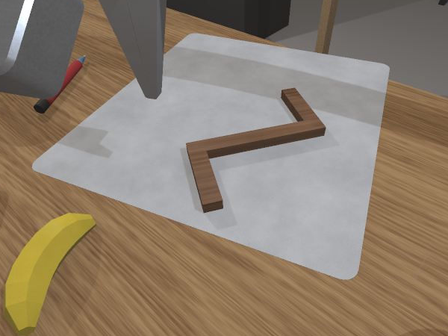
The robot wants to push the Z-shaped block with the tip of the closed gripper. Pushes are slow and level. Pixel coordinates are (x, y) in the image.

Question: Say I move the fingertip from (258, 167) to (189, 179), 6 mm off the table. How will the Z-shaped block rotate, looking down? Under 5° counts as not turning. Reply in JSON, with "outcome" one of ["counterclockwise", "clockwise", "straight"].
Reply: {"outcome": "clockwise"}
